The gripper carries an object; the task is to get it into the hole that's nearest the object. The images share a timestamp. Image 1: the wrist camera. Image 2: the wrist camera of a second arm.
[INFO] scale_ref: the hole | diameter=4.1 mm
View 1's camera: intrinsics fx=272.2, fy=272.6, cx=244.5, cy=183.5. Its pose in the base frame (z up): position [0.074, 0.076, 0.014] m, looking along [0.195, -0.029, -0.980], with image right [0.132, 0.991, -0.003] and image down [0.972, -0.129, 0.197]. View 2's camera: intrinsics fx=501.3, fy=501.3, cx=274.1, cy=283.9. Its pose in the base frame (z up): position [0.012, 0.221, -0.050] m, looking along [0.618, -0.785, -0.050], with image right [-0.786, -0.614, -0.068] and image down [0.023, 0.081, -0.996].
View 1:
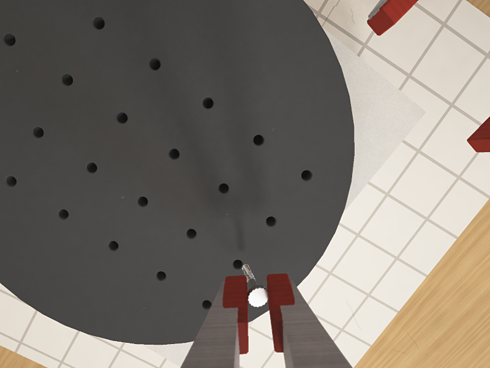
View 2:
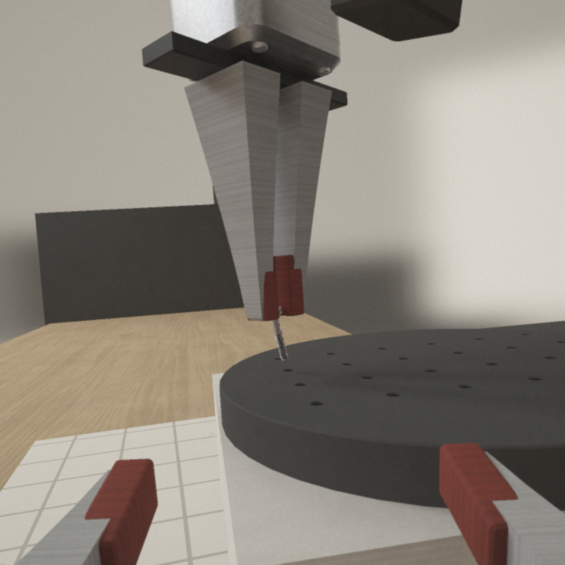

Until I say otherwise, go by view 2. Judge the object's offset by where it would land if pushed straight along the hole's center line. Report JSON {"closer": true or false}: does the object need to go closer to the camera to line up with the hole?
{"closer": false}

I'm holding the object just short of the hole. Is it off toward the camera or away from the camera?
It's off toward the camera.

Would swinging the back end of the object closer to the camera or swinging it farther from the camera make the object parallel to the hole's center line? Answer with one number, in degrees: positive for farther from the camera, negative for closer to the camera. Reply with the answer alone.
8.1

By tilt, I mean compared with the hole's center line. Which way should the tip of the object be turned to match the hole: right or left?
Left

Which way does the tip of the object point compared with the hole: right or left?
Right
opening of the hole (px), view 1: x=237, y=264
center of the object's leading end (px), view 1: x=245, y=267
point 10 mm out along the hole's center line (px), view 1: x=236, y=276
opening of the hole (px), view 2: x=289, y=370
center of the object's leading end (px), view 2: x=284, y=358
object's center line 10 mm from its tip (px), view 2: x=278, y=334
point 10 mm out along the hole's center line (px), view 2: x=287, y=344
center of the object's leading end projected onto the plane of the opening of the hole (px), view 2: x=285, y=372
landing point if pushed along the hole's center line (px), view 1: x=245, y=261

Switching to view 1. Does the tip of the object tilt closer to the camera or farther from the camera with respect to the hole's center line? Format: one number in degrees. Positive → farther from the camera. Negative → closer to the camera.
-1.1
